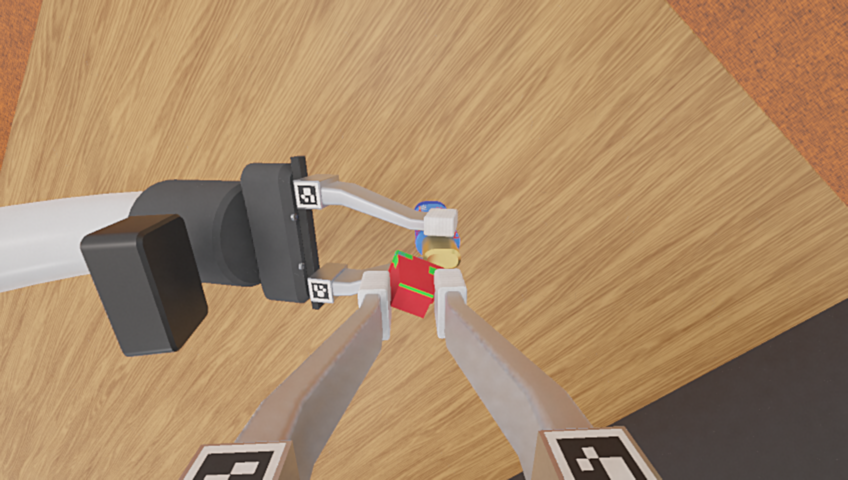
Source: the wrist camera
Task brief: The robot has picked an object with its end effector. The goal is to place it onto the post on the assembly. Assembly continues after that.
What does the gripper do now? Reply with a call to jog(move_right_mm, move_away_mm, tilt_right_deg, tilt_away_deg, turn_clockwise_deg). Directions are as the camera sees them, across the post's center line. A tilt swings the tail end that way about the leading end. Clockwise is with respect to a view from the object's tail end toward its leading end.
jog(15.4, 2.4, 2, 5, -22)

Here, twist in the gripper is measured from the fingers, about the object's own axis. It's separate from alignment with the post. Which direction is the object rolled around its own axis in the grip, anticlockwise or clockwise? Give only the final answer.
Clockwise

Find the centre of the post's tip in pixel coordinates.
(442, 261)

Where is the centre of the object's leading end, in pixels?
(414, 273)

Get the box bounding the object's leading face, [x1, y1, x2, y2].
[384, 249, 445, 297]

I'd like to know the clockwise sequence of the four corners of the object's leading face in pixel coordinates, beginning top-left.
(396, 249), (445, 267), (432, 297), (384, 280)

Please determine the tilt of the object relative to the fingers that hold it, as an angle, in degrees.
6 deg

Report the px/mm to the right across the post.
1.8

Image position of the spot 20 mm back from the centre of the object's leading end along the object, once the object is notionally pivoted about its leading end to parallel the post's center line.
(415, 293)

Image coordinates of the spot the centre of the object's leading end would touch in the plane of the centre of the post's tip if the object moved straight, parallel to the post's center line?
(414, 261)
